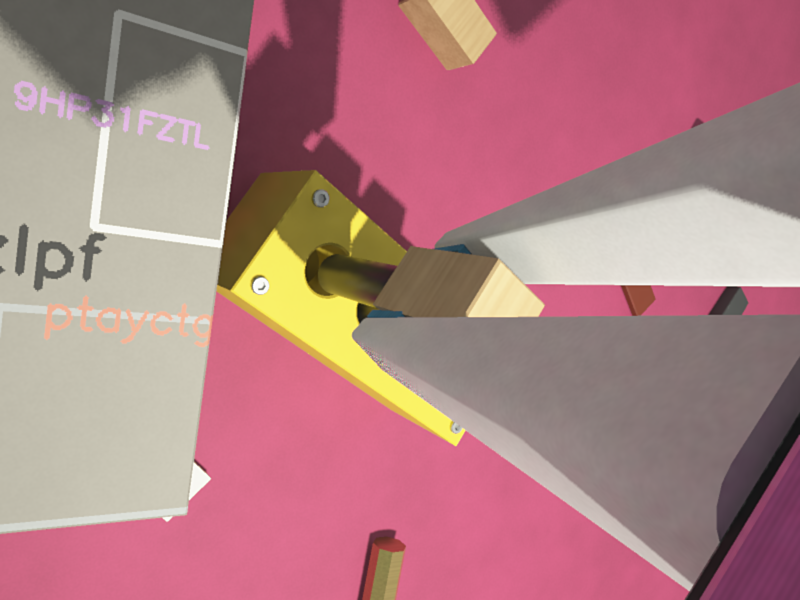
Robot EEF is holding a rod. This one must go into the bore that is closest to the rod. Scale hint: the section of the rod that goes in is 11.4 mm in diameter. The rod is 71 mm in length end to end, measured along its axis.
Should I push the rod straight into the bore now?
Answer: Yes. It's lined up and straight, so guide it straight in.
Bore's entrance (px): (329, 270)
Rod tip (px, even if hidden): (335, 274)
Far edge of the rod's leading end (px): (351, 277)
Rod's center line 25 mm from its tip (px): (380, 285)
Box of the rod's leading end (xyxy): [318, 255, 351, 292]
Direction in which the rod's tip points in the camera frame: [-0.53, -0.15, 0.83]
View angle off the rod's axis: 27°
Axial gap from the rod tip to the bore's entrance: 3 mm
